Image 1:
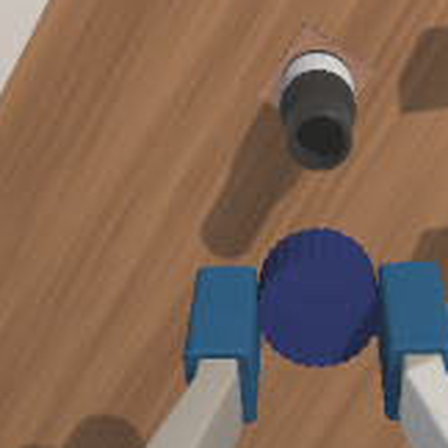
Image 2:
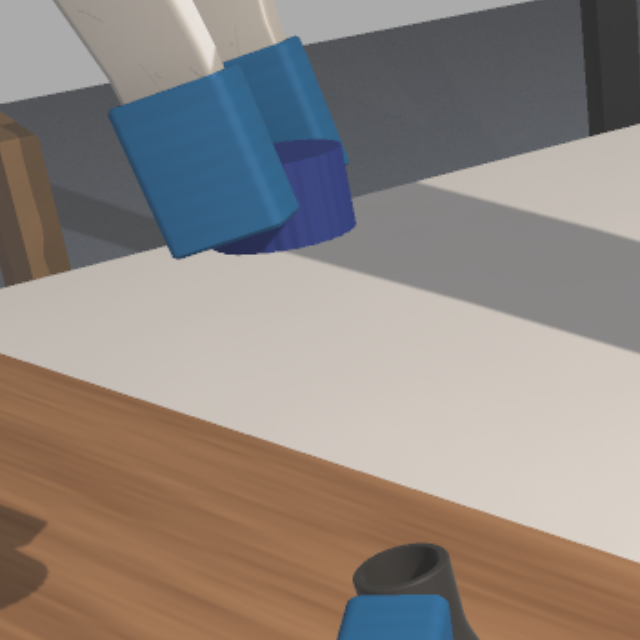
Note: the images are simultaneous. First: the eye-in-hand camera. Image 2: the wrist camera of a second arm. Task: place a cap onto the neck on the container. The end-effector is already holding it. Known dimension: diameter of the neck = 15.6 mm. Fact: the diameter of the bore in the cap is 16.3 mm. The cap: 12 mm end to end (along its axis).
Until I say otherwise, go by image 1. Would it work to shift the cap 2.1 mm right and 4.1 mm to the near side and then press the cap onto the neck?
No. Swing the cap's rear end 4 deg to the far side, pivoting on its leading end. Then make that move, and guide it straight on.

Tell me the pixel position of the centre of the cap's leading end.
(317, 280)

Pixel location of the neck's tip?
(320, 142)

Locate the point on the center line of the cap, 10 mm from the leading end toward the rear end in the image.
(318, 308)

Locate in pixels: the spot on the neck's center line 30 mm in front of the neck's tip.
(323, 198)

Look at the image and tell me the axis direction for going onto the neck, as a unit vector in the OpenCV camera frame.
[-0.01, -0.40, 0.92]

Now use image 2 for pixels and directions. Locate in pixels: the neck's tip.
(400, 565)

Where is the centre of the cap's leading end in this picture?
(284, 235)

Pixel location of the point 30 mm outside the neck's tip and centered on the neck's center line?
(352, 391)

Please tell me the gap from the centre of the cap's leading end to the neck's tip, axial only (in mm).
54.7 mm

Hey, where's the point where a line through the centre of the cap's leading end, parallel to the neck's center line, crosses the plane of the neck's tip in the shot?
(377, 563)

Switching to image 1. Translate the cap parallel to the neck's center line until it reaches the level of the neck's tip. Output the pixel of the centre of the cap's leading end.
(312, 158)
